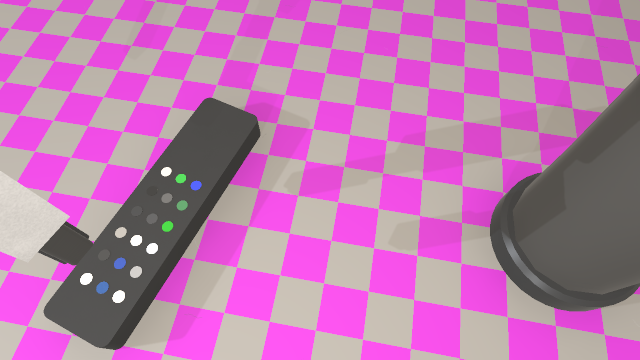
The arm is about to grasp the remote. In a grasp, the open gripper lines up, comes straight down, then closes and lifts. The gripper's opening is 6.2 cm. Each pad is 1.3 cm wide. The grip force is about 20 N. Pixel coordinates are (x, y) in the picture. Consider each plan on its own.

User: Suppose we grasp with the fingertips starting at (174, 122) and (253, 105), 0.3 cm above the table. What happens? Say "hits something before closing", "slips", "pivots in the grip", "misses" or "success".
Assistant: slips

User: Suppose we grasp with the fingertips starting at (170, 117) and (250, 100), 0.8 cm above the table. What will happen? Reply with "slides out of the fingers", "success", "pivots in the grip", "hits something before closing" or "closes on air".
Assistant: slides out of the fingers

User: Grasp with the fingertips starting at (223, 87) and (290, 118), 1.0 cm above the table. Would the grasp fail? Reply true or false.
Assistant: true

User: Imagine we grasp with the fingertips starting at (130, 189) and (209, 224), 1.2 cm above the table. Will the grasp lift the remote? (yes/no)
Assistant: yes

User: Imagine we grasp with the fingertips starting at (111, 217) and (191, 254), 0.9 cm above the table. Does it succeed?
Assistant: Yes.

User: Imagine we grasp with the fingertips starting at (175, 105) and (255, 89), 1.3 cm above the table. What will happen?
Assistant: A finger catches its edge, and pushes it aside.

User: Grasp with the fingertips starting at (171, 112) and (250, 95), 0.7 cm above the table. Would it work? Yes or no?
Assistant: No

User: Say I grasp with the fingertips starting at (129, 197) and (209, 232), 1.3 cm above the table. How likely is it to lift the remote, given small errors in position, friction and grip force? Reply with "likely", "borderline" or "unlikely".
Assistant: likely

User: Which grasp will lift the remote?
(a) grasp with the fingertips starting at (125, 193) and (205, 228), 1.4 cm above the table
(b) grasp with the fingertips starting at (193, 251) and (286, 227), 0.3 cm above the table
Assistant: (a)

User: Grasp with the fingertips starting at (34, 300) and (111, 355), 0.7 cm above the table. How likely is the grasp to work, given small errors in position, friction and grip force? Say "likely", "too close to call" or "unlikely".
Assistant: too close to call

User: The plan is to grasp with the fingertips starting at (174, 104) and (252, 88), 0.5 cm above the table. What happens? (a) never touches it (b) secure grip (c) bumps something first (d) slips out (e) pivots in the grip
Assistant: a

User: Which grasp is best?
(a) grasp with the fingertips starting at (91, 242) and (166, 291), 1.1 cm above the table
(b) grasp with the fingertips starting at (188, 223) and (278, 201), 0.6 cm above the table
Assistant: (a)
